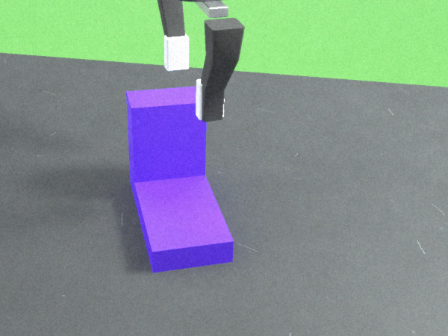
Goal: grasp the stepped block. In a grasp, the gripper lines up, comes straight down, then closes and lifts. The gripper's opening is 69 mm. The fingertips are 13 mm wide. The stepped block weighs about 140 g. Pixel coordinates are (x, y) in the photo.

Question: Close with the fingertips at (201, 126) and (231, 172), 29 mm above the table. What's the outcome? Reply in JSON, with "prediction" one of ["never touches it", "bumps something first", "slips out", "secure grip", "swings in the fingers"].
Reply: {"prediction": "never touches it"}
